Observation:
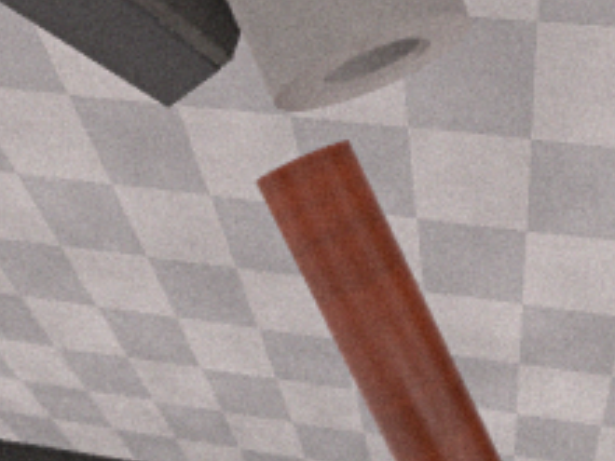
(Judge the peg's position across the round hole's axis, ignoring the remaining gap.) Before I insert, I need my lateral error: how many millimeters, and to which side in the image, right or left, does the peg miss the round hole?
10.3 mm, left

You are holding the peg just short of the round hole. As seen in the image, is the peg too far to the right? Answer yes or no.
No

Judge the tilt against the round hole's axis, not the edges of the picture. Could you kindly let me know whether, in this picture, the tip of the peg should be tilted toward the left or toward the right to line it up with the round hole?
The tip should be tilted toward the right.

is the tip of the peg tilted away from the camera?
no

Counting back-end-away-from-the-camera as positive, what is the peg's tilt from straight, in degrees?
3.4 degrees

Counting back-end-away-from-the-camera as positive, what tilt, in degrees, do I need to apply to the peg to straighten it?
-3.4 degrees
